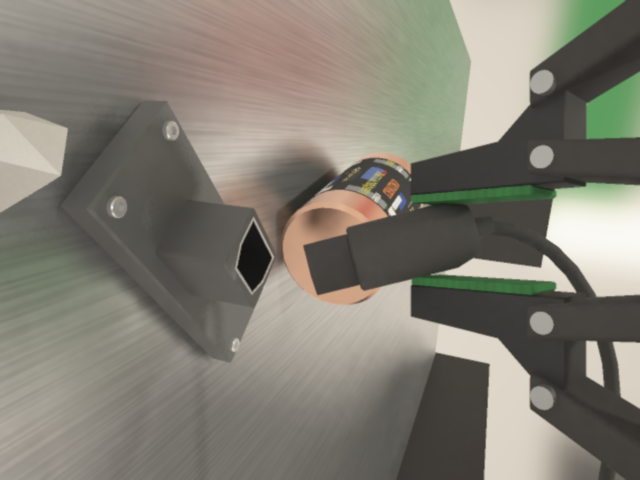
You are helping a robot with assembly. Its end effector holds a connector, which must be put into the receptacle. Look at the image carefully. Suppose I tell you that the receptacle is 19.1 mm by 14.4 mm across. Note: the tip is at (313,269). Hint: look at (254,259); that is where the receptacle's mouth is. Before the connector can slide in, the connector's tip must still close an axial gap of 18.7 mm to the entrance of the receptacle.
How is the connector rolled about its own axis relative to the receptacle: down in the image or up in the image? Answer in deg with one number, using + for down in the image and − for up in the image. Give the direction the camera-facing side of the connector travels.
36
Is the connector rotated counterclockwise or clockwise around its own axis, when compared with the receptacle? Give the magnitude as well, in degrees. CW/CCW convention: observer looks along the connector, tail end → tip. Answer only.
36° counterclockwise
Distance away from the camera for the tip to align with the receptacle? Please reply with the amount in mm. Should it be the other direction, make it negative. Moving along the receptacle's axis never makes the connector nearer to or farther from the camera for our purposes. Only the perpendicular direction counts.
0
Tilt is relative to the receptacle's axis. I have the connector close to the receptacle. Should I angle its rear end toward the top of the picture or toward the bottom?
Bottom
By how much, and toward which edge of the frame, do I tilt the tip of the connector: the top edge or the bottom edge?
23° toward the top edge
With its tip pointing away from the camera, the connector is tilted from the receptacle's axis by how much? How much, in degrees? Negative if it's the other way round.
-12
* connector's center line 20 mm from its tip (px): (384,251)
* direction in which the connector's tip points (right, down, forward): [-0.96, 0.25, 0.10]
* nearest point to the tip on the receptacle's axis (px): (313,269)
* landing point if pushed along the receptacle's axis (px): (254,259)
